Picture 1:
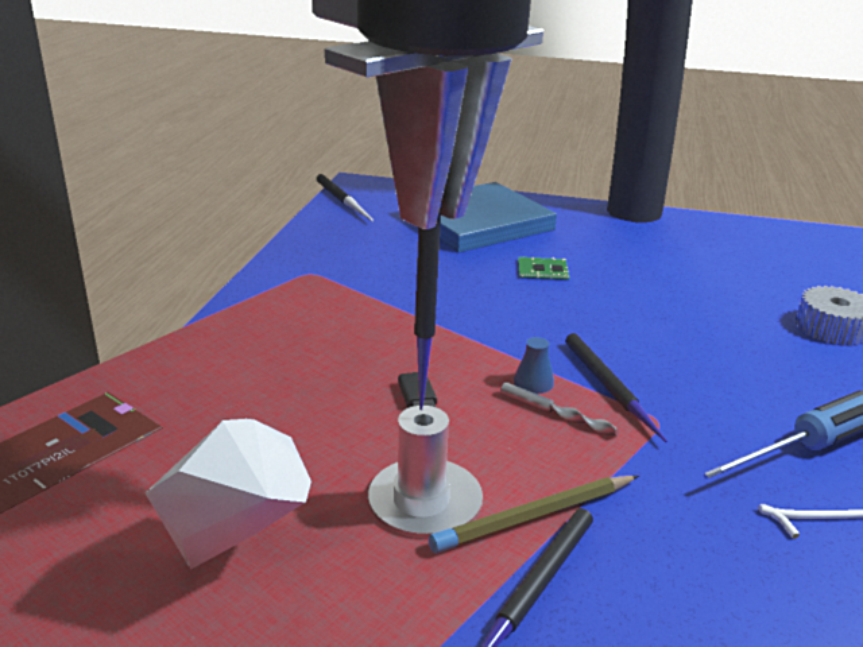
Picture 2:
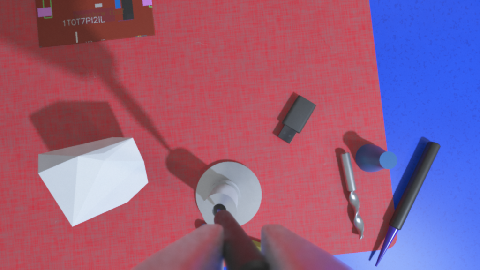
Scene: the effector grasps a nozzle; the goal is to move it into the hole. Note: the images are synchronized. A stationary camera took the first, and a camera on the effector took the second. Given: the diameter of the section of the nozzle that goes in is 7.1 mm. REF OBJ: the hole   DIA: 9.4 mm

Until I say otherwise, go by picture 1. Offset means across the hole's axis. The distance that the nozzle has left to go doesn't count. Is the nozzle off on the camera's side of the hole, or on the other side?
the other side
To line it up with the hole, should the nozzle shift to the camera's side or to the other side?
the camera's side
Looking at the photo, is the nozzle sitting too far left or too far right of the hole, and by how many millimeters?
Too far left, 1.3 mm
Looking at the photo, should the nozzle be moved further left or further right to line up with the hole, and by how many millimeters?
Further right, 1.3 mm
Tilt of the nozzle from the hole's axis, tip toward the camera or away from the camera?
Toward
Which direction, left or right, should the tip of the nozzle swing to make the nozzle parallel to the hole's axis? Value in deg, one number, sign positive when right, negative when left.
1
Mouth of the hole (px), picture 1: (423, 419)
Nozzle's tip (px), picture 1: (421, 409)
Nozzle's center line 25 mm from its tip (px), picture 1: (423, 358)
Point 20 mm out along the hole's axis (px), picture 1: (424, 383)
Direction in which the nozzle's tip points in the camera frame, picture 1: [-0.04, 0.95, 0.30]
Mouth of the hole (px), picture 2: (219, 210)
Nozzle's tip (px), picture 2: (218, 210)
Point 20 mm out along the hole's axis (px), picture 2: (216, 220)
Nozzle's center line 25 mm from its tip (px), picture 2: (221, 216)
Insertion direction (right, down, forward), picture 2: [0.00, 0.03, 1.00]
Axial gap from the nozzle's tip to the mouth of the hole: 4.8 mm
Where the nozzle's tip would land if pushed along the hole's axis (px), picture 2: (219, 208)
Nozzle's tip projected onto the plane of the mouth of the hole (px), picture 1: (420, 418)
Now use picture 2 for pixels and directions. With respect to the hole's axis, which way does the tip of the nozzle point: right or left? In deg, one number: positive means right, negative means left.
-6
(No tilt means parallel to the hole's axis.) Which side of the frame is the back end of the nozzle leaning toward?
Right
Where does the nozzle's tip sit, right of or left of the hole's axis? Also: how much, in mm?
0.6 mm left
